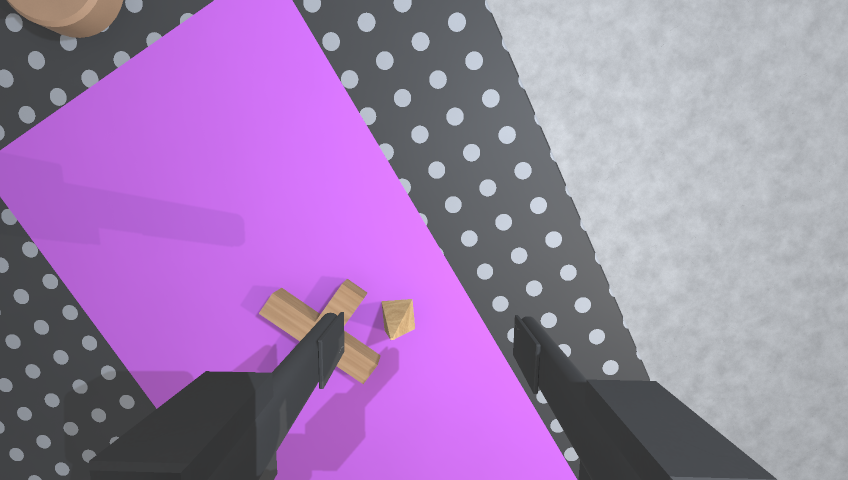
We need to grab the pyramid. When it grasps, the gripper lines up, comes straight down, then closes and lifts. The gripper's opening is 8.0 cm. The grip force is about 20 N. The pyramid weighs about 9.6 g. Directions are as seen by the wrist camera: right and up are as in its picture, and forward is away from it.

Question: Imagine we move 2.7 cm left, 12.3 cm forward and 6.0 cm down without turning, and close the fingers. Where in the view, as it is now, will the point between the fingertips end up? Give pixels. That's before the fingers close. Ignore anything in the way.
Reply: (394, 362)

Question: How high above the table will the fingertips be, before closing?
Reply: 3.3 cm

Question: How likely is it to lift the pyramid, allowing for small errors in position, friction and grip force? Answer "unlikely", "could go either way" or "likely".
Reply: unlikely
